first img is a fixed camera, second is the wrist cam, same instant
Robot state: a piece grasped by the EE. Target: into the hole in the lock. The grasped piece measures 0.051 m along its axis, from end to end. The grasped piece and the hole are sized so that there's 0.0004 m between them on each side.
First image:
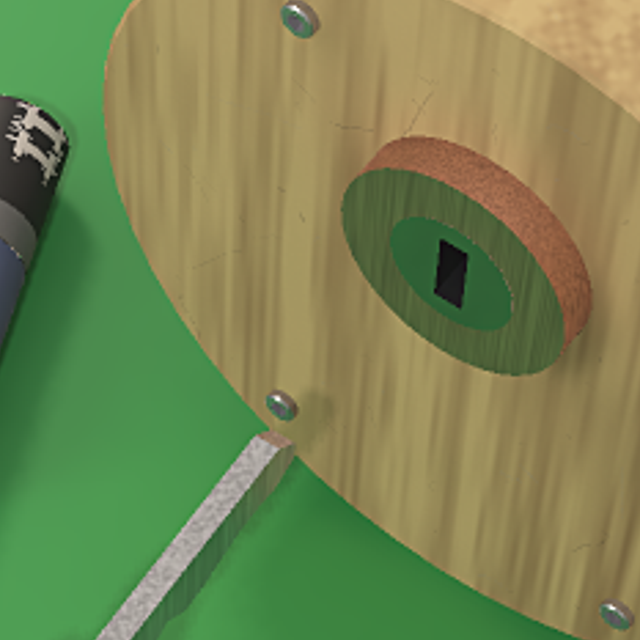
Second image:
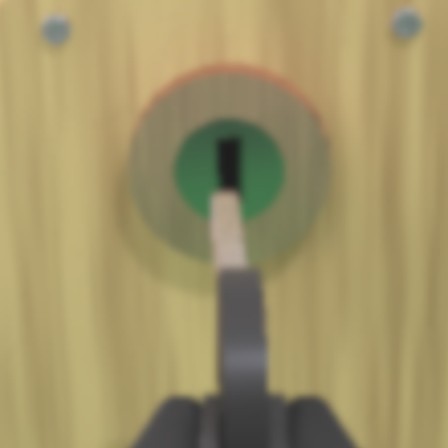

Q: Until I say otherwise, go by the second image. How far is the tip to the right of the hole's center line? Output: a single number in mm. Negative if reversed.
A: 0
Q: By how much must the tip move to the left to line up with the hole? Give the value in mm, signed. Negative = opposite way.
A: 0
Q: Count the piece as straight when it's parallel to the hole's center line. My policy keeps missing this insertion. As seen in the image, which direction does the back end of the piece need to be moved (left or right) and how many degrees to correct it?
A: Left, 2.9 degrees
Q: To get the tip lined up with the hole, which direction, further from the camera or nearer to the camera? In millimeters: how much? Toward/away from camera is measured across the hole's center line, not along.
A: further, 4 mm
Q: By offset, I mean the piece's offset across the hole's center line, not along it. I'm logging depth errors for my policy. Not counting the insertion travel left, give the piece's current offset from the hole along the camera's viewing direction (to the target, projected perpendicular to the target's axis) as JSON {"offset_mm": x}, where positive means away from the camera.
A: {"offset_mm": -4}
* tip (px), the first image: (283, 443)
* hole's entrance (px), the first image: (451, 274)
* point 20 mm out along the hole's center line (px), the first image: (330, 413)
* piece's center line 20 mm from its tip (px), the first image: (163, 597)
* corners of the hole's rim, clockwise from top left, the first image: (440, 237), (468, 254), (461, 309), (434, 293)
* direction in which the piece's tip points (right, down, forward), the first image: [0.57, -0.75, 0.33]
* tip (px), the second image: (224, 220)
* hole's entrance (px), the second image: (229, 171)
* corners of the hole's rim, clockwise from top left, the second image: (215, 137), (241, 137), (242, 204), (217, 204)
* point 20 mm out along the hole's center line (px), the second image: (227, 228)
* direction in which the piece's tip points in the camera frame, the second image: [-0.05, -0.30, 0.95]
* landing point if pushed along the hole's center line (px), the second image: (227, 141)
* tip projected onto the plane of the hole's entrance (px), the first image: (452, 248)
